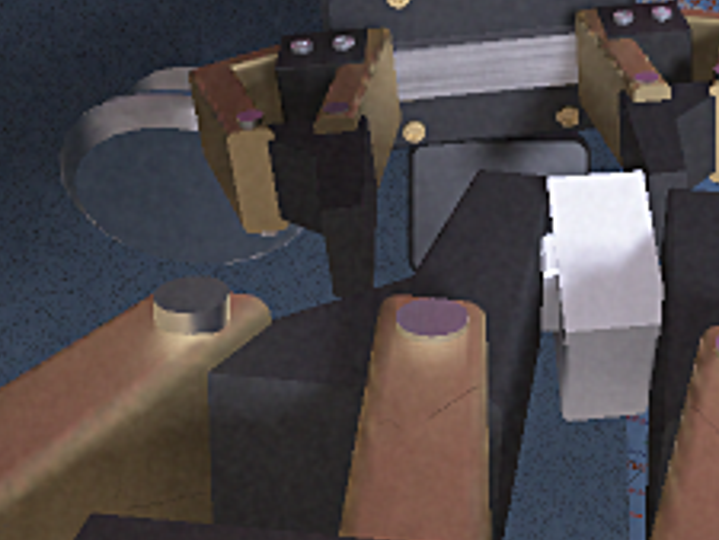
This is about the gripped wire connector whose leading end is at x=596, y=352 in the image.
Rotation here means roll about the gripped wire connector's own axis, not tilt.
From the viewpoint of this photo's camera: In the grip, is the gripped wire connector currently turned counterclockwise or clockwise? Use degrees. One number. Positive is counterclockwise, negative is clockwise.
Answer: 12
